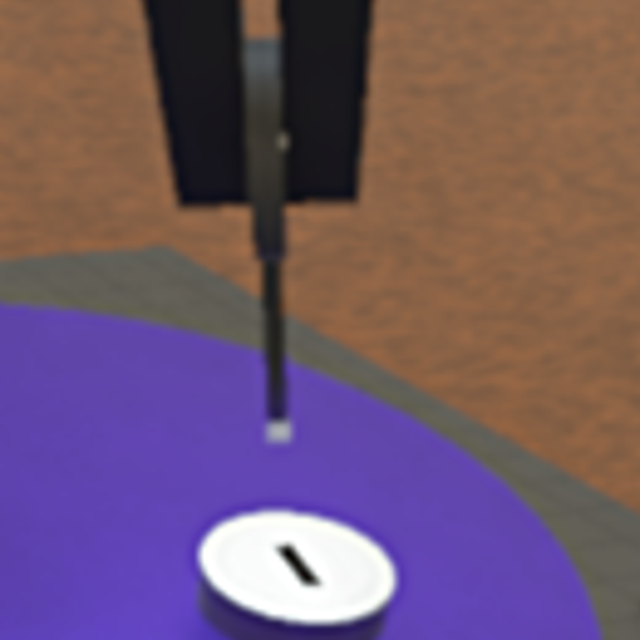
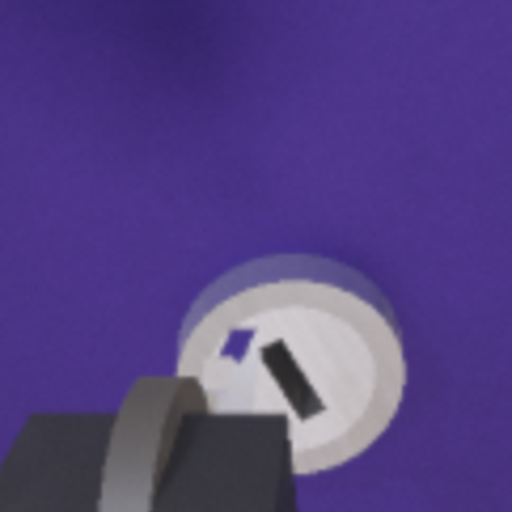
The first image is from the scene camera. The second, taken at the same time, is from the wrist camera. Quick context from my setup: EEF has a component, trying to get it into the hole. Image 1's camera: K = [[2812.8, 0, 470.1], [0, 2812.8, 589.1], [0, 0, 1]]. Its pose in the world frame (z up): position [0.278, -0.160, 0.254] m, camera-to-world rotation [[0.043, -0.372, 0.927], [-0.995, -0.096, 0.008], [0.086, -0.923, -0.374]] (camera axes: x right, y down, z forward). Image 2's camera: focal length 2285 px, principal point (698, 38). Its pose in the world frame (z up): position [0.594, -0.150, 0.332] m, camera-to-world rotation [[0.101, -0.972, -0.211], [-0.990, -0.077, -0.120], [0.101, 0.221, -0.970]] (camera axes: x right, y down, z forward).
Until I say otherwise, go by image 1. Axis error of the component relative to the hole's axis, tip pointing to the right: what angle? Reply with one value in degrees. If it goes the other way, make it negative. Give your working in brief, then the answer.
Tip at (279, 436)
30 mm back along its center line: (266, 134)
If it were straight, that would be at (327, 149)
The difference has a component of 63.9 px to the left
At about 11.12 px/mm, that's 63.9 / 11.12 = 5.7 mm
Its tail end leans asin(5.7 / 30) = 11° that way, so its tip points to the right
=> 11

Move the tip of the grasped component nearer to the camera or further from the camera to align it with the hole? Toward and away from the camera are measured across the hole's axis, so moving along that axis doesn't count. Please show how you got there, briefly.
Image 1: tip at (279, 436), hole at (298, 565)
Image 2: tip at (245, 342), hole at (291, 379)
Let g be the gap along the axis, d the offset away from image 1's camera, and s the offset to the right in image 1
s ≈ -3.8 mm
In image 1 it looks 11.8 mm out along the axis: 0.85 g + 0.53 d = 11.8
In image 2 it looks -3.1 mm out along the axis: 0.52 g - 0.85 d + 0.05 s = -3.1
Solving: g = 8.5 mm, d = 8.6 mm
=> nearer

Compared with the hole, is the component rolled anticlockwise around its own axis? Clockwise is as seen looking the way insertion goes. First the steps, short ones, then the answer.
Across its tip, its midline runs from (268, 437) to (289, 436)
Matched to the hole, that would run from (269, 438) to (288, 434)
So it's rolled about 25° clockwise
=> no

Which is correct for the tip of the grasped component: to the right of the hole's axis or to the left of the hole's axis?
left

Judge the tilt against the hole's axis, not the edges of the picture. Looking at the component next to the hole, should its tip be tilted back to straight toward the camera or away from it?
Its tip should be tilted back away from the camera.

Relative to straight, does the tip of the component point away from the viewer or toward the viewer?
toward
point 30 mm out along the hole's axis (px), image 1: (348, 284)
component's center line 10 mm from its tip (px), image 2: (219, 402)
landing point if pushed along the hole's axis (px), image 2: (244, 286)
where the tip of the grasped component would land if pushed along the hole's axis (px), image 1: (266, 512)

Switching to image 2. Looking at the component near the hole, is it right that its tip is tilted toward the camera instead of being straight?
No

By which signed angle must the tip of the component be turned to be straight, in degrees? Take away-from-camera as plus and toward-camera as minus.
-5°
